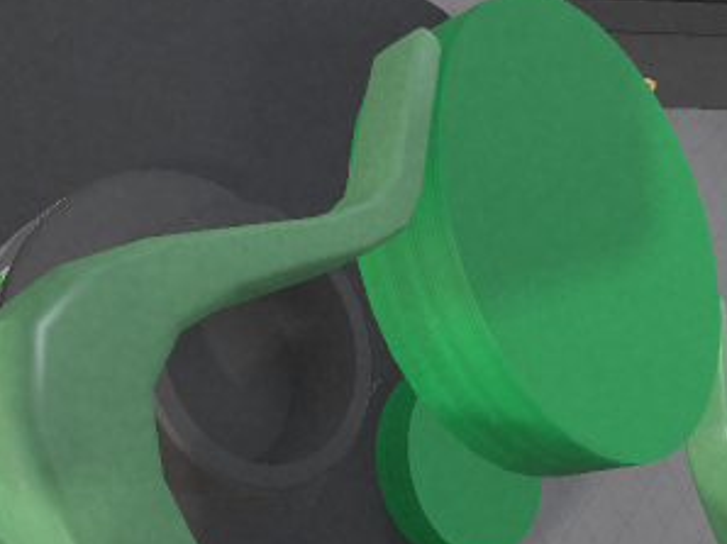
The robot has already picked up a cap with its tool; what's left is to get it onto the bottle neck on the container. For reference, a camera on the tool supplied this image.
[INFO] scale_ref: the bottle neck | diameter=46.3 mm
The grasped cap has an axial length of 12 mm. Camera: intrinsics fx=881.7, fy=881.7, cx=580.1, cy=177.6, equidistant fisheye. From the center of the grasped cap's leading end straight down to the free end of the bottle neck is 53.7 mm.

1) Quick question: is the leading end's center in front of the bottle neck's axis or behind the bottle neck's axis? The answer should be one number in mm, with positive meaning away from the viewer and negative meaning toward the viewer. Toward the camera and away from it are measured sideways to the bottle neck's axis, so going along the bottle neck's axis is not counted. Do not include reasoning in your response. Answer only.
-3.5
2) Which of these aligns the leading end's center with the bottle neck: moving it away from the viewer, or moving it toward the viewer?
away
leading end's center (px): [521, 245]
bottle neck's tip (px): [266, 343]
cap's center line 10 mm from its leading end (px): [594, 221]
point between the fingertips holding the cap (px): [580, 190]
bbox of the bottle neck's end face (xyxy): [142, 206, 370, 486]
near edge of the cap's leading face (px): [364, 292]
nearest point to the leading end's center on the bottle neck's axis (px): [543, 259]
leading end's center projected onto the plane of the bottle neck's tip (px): [244, 334]
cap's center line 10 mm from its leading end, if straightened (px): [594, 221]
